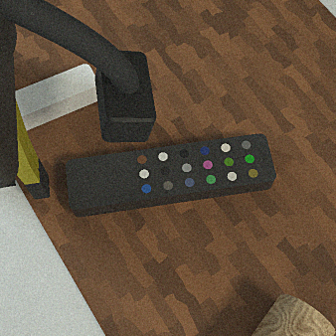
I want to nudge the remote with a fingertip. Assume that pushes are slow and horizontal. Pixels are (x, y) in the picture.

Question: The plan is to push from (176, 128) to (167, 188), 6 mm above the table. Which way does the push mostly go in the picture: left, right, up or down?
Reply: down

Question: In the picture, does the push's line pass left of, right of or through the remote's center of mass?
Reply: Through it

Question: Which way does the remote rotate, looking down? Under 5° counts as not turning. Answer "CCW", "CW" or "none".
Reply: none
